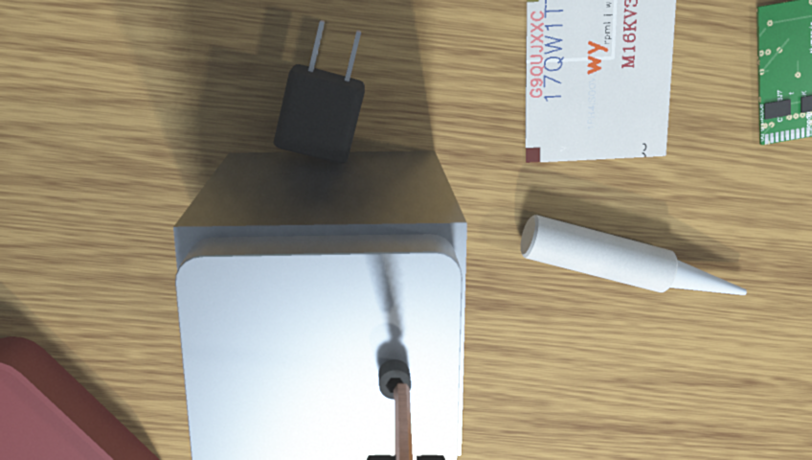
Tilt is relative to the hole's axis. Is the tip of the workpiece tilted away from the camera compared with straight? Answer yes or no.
no

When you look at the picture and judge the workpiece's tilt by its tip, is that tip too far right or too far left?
The tip is too far right.

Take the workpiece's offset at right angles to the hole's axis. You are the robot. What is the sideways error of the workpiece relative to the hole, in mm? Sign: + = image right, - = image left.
+1.6 mm

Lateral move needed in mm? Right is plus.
-1.6 mm

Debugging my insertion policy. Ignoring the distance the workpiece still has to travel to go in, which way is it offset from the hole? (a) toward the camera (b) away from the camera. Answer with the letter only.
a

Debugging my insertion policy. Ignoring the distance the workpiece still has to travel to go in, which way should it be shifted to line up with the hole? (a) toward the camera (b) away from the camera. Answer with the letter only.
b
